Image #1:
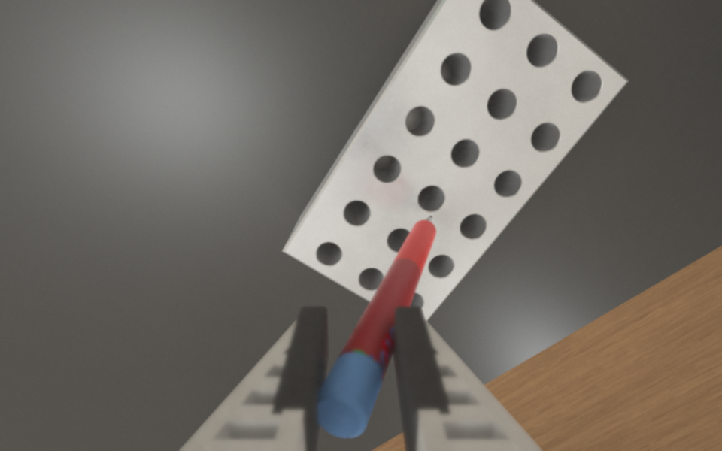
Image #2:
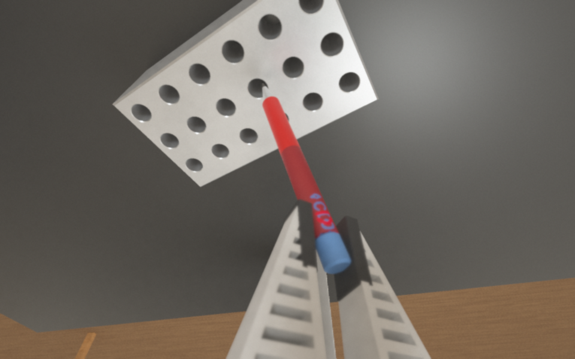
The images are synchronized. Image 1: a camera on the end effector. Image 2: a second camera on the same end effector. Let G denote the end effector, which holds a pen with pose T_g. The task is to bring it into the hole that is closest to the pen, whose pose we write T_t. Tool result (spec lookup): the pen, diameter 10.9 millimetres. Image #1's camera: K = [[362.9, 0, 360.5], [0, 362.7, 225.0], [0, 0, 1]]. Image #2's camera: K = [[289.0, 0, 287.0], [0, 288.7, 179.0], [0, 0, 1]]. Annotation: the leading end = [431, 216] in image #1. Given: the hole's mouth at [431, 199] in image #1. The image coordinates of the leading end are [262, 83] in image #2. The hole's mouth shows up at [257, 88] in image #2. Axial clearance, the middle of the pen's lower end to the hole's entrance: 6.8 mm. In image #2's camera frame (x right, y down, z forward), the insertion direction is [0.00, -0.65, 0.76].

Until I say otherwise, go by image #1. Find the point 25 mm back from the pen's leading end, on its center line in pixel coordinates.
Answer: [423, 232]

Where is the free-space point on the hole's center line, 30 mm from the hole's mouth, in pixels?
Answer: [443, 216]

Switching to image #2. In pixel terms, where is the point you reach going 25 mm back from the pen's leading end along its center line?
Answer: [271, 105]

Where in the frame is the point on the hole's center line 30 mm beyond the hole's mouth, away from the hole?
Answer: [253, 109]

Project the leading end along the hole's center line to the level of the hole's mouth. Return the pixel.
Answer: [263, 79]

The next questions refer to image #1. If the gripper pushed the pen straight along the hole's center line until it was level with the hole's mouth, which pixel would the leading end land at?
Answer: [428, 212]

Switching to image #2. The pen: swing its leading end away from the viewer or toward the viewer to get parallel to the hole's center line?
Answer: away

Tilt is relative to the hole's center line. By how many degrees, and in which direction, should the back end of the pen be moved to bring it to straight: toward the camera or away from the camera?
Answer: 5°, toward the camera

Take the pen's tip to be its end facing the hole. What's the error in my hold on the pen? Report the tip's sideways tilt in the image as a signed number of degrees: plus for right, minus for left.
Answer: -17°

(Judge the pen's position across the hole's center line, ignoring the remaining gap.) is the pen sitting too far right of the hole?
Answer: yes

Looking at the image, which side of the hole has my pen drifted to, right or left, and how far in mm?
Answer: Right, 3 mm

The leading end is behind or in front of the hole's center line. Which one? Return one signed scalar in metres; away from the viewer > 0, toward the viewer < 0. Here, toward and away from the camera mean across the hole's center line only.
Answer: -0.007

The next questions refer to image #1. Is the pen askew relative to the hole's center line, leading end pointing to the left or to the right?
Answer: right

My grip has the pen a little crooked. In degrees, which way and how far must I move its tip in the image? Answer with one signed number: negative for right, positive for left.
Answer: 18°
